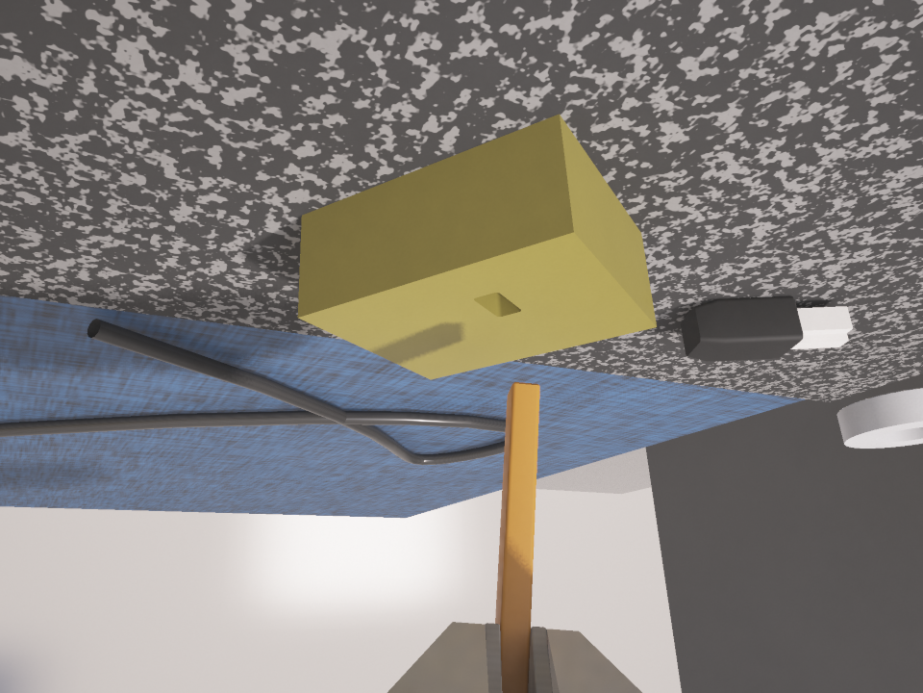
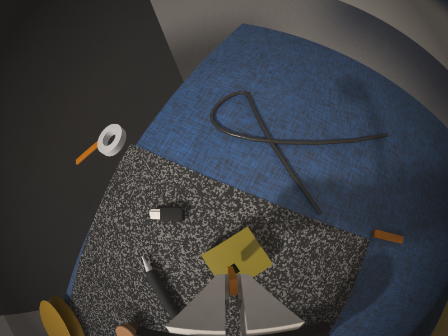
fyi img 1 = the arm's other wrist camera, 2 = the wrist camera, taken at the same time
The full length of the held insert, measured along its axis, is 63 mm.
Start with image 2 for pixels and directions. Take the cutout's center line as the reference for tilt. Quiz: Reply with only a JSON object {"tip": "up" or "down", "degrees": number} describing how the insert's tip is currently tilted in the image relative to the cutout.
{"tip": "down", "degrees": 4}
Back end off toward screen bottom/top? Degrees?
Toward screen top, 4°
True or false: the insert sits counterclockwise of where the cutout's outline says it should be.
False.
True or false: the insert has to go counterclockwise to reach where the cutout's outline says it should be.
True.
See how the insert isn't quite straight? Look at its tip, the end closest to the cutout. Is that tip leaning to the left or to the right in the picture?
Left
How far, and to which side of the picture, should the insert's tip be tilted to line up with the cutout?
7° to the right
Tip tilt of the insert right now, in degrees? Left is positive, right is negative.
+7°
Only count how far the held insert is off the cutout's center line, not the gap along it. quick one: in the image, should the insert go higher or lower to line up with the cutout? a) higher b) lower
b
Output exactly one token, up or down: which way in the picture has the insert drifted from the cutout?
up
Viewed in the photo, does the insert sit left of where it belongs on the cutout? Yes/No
Yes
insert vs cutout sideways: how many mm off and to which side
3.5 mm, left
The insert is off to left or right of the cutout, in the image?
Left
